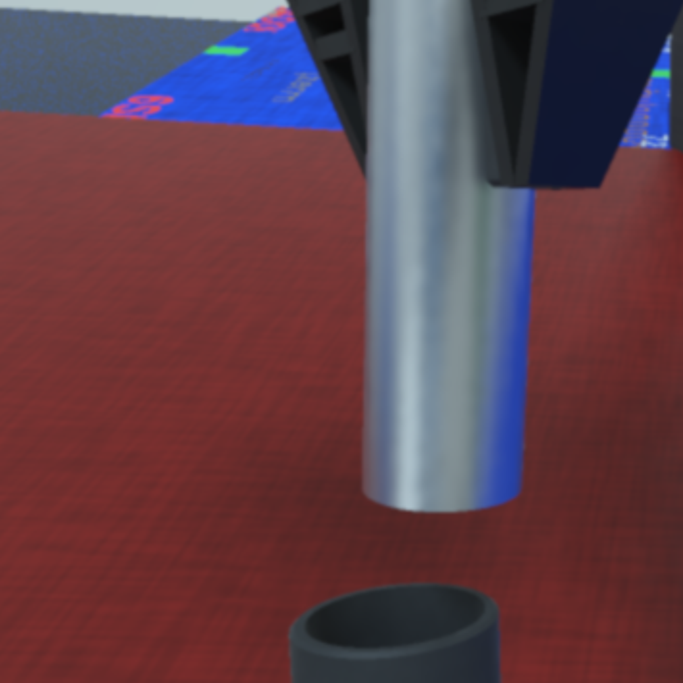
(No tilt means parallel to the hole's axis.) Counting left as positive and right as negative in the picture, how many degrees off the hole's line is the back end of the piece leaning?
-3°

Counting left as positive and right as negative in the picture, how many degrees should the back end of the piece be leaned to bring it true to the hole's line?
3°

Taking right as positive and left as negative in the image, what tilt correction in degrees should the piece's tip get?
3°

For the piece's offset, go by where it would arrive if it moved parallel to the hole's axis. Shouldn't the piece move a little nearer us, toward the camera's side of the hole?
No

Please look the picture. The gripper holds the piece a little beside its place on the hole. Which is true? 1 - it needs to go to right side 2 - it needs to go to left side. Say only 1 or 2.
2

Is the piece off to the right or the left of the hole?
It's off to the right.

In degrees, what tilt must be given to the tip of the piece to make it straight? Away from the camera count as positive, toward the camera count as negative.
-5°

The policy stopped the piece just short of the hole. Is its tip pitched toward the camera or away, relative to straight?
Its tip is pitched away from the camera.

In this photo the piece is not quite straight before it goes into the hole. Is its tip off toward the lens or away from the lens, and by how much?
Away from the lens, 5°
